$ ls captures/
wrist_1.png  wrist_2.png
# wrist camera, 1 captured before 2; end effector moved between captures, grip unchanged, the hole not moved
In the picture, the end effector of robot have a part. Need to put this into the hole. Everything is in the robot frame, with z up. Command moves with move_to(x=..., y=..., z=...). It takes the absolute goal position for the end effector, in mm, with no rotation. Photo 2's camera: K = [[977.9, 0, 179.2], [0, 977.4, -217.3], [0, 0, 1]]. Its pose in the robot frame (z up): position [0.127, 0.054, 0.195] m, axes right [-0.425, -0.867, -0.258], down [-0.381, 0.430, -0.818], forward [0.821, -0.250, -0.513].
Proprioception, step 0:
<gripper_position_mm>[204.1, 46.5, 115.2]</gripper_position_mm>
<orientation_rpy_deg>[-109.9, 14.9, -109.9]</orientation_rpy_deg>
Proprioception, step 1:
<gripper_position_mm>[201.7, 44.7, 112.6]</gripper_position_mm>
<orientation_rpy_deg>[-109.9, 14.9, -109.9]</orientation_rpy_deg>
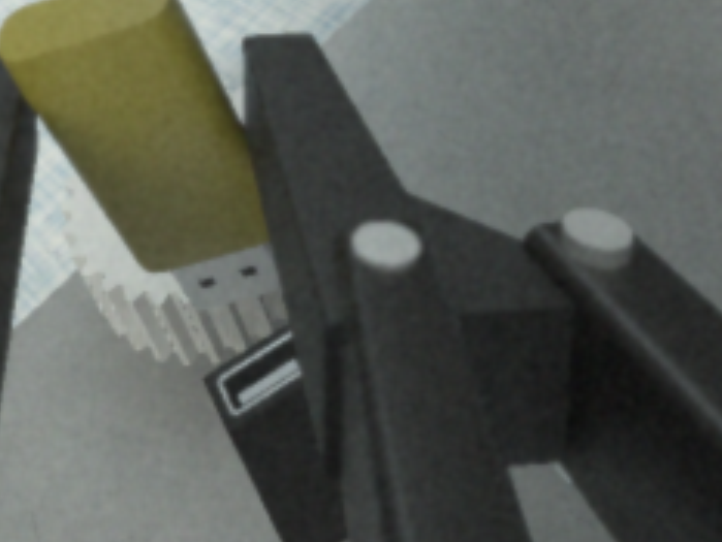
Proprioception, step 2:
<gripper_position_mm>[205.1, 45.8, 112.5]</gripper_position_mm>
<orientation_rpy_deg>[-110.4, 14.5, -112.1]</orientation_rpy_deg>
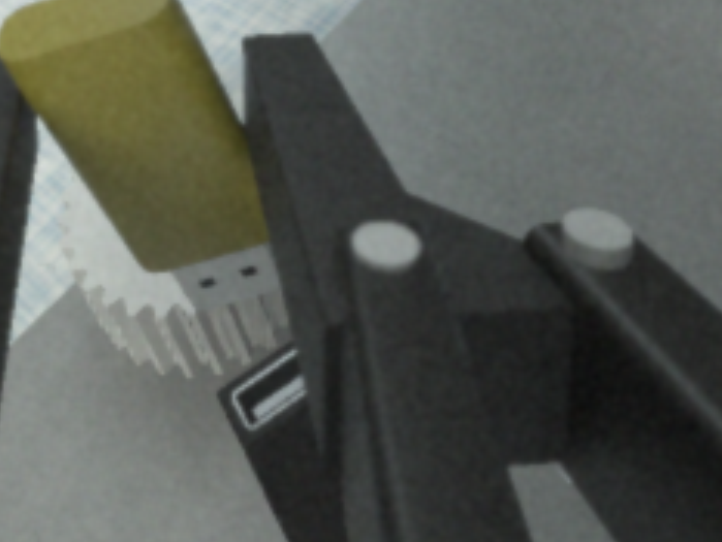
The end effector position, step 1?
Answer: [201.7, 44.7, 112.6]
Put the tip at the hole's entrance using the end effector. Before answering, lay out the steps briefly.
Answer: Now at [205.1, 45.8, 112.5]
Move by [3.1, -0.1, -31.1]
x: 205.1 + 3.1 = 208.2
y: 45.8 - 0.1 = 45.7
z: 112.5 - 31.1 = 81.4
Answer: move_to(x=208.2, y=45.7, z=81.4)
